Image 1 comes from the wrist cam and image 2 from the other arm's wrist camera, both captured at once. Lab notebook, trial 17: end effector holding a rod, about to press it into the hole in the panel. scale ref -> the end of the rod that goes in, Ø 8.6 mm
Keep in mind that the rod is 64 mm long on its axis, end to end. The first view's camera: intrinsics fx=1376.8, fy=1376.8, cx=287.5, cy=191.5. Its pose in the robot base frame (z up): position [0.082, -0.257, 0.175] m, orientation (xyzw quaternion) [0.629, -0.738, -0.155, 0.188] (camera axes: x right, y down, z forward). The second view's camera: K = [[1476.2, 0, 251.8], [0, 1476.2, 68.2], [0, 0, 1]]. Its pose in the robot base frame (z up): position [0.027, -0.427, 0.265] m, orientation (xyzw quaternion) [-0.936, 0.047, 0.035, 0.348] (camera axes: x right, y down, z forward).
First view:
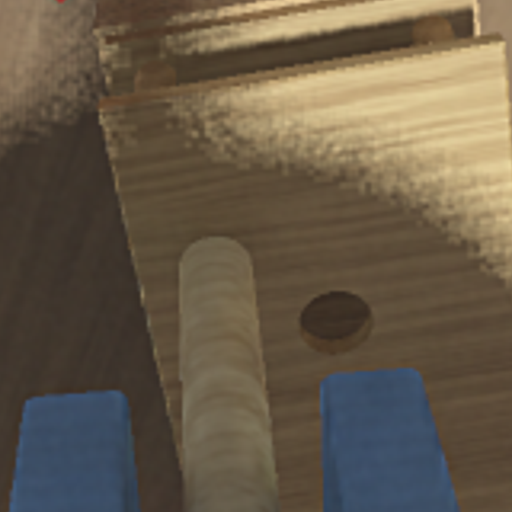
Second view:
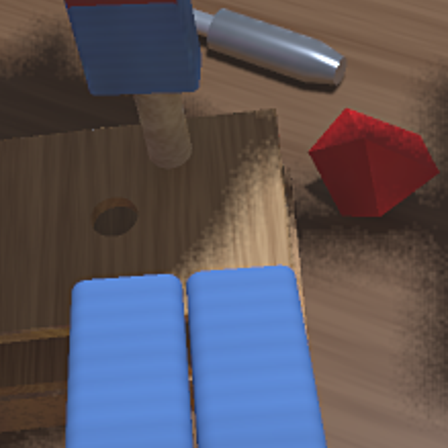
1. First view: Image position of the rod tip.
[215, 268]
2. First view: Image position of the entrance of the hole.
[336, 323]
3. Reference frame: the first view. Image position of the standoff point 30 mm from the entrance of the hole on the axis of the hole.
[369, 483]
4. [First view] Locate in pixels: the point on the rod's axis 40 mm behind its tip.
[231, 493]
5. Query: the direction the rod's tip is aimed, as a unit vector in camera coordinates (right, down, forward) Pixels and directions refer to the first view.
[-0.08, -0.47, 0.88]
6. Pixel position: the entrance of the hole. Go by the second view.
[114, 216]
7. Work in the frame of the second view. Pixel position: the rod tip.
[170, 150]
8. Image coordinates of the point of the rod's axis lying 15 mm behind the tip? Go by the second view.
[159, 103]
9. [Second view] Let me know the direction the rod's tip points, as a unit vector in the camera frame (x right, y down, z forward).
[0.10, 0.65, 0.76]
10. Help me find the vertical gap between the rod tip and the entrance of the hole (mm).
1.7 mm
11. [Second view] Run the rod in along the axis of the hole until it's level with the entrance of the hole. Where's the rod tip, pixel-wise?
[171, 156]
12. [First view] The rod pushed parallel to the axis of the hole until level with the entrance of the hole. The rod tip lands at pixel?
[215, 260]
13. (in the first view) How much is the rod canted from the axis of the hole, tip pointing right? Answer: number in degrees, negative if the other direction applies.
0.0
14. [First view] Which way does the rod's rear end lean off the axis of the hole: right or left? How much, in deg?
0.0 degrees
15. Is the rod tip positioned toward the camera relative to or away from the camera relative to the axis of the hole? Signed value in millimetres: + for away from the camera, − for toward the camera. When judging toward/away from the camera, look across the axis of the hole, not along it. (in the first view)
-11.2
